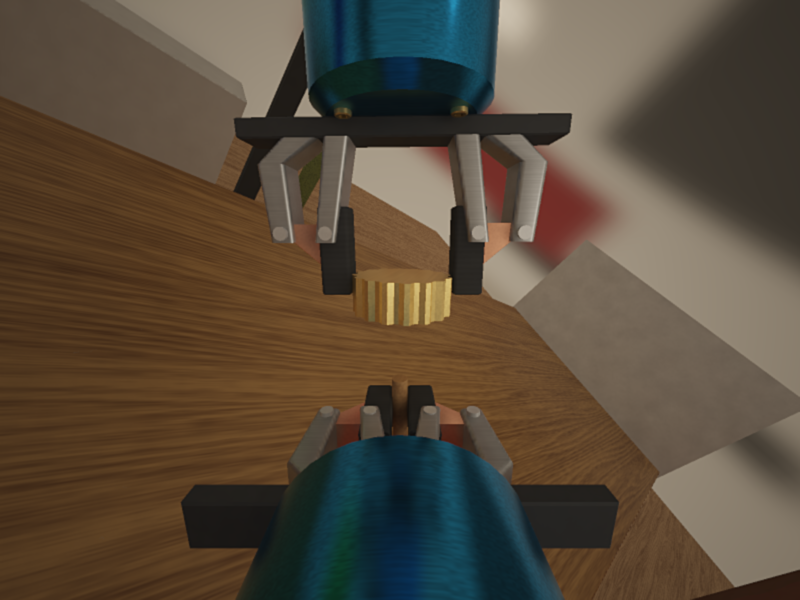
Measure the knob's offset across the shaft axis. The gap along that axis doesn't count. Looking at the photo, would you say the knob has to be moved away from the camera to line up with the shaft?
No
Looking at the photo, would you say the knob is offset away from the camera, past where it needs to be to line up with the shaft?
Yes
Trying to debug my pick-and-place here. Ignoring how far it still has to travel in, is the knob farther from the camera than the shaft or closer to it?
Farther
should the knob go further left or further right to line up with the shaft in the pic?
further left
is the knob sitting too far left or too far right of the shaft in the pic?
too far right
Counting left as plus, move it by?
0.8 mm
